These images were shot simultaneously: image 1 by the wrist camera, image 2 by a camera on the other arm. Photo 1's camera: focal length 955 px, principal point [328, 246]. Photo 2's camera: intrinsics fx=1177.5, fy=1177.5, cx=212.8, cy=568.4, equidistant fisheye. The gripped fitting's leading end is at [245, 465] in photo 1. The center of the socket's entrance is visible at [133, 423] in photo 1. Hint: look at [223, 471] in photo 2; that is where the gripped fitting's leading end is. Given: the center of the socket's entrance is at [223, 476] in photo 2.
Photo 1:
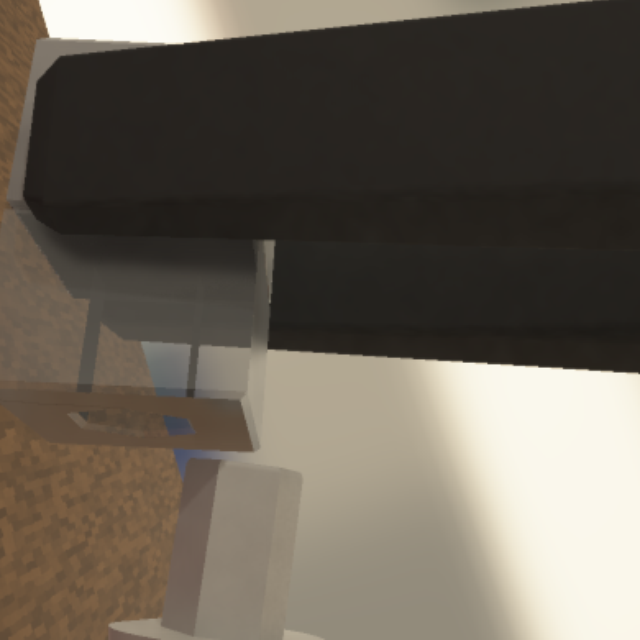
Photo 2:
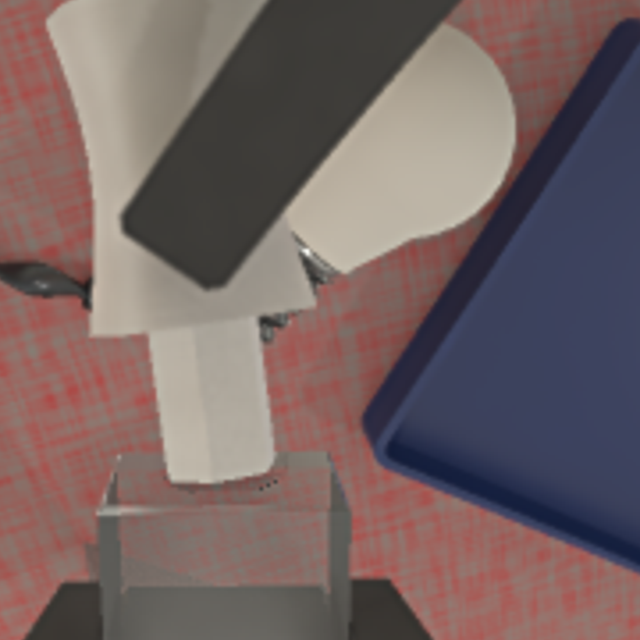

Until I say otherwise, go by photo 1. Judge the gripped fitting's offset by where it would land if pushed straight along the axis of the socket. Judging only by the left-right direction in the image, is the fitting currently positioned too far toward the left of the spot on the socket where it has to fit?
No
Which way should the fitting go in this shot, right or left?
It should go left.
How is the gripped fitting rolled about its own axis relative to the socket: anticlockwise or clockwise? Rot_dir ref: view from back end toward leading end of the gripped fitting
anticlockwise
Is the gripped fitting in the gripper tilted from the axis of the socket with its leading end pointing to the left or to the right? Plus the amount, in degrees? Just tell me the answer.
3° right
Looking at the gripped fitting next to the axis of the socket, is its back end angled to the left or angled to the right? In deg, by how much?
3° left
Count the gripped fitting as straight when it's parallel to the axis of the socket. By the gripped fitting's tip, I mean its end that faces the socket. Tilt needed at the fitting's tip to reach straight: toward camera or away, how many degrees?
Away, 7°
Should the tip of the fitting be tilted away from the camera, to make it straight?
Yes
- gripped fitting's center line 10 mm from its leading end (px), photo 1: [222, 632]
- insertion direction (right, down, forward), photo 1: [0.04, -0.92, 0.39]
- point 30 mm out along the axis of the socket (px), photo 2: [216, 53]
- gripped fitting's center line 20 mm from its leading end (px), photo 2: [181, 166]
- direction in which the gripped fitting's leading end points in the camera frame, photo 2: [0.13, 0.96, 0.26]
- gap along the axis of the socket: 2.3 mm
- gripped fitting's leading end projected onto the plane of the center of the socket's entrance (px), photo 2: [223, 505]
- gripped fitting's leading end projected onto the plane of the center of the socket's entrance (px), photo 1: [248, 429]
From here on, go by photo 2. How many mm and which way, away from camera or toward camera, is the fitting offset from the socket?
7.5 mm toward the camera.
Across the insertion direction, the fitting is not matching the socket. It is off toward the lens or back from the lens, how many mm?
Toward the lens, 7.5 mm.
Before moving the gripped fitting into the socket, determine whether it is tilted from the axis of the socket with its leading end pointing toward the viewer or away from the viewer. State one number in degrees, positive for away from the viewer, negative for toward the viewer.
-4
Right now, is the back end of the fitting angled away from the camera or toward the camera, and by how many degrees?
Away from the camera, 4 degrees
